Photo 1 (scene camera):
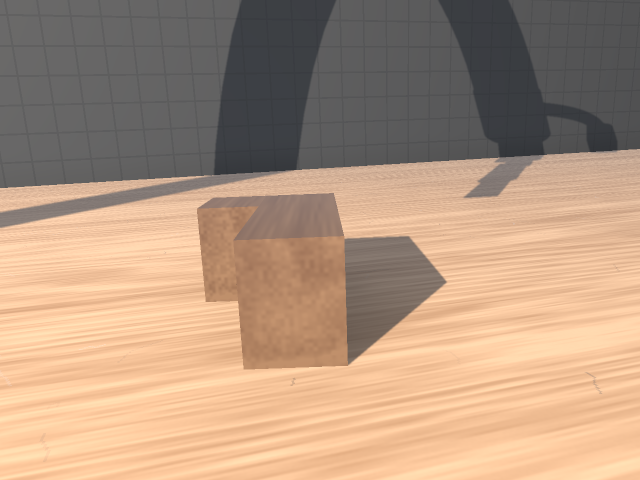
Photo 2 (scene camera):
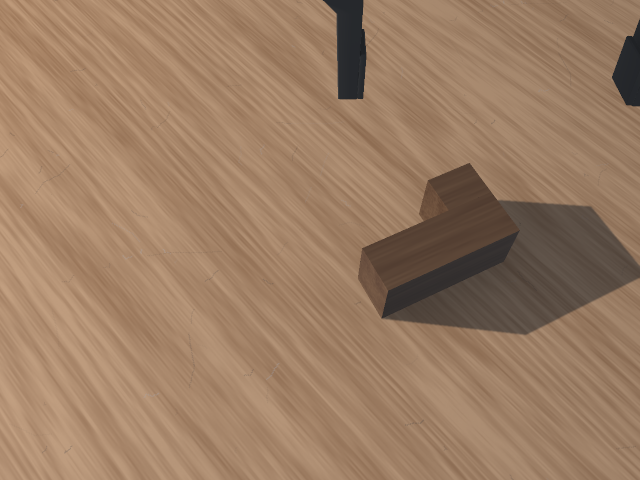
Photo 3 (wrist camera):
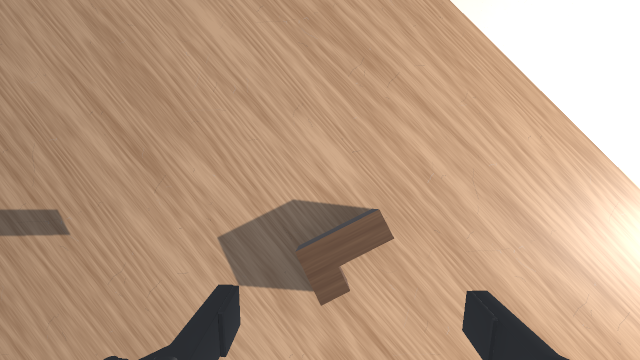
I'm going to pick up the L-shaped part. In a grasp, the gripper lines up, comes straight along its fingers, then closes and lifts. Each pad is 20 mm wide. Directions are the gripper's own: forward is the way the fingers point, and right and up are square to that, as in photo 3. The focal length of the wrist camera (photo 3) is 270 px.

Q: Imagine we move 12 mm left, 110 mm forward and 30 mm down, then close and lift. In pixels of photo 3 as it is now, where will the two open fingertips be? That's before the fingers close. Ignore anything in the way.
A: [266, 257] and [382, 259]

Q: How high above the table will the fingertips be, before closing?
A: 15 mm

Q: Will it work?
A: Yes.

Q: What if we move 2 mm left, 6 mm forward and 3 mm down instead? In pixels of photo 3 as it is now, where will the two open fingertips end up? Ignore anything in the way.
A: [241, 303] and [453, 308]

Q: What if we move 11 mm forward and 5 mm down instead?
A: [247, 300] and [451, 305]

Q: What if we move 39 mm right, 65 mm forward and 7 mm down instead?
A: [326, 257] and [472, 260]

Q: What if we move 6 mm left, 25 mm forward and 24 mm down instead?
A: [245, 314] and [425, 318]

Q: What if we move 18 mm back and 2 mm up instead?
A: [225, 329] and [488, 335]

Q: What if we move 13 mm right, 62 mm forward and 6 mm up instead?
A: [286, 240] and [437, 243]
